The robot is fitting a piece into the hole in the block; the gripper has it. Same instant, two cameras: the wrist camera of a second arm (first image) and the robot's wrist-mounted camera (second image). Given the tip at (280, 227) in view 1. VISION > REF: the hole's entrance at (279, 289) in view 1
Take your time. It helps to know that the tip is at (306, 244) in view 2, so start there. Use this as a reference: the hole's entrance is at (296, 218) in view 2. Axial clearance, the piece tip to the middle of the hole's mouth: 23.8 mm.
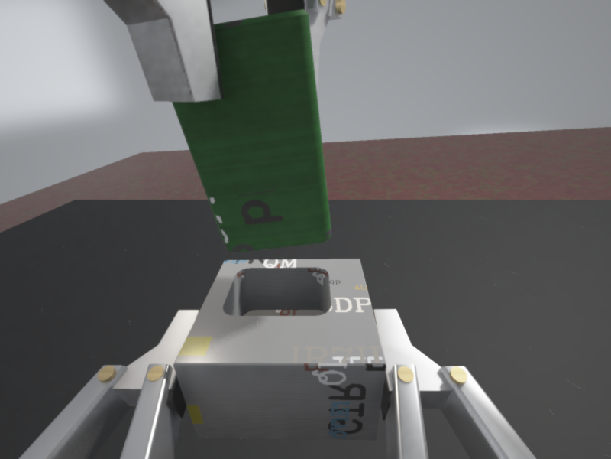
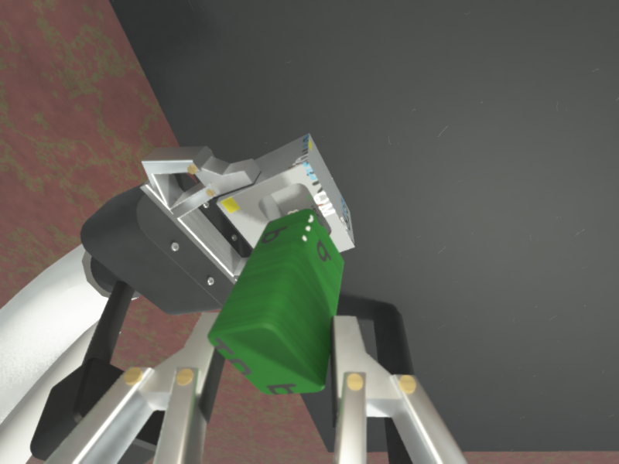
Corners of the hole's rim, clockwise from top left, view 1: (238, 267), (328, 267), (331, 315), (219, 316)
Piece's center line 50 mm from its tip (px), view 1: (247, 80)
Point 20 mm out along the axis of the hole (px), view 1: (275, 244)
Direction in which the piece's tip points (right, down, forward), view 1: [0.13, 0.81, 0.57]
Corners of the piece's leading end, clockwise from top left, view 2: (266, 223), (311, 207), (344, 263), (301, 274)
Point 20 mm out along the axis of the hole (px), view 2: (293, 241)
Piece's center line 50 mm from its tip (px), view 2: (277, 330)
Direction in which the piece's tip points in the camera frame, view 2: [0.19, -0.59, 0.79]
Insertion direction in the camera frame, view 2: [0.02, -0.62, 0.78]
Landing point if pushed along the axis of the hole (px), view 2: (307, 215)
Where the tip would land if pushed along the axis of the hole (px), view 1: (284, 278)
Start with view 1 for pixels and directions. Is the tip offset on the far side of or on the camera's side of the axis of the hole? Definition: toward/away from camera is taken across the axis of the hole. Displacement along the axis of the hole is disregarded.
Far side
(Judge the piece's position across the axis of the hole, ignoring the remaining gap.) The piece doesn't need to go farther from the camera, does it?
No, it doesn't.
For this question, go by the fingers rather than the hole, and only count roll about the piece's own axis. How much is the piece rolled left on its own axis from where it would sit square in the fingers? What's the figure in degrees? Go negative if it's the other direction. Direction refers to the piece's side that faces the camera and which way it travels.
-29
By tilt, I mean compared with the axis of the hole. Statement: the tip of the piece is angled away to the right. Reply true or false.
true
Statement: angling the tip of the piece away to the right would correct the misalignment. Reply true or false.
false
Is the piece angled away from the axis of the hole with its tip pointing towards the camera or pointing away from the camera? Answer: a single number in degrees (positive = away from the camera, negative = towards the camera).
7
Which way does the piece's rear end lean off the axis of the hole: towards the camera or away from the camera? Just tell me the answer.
Towards
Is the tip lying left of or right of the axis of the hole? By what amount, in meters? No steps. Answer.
Right, 0.002 m
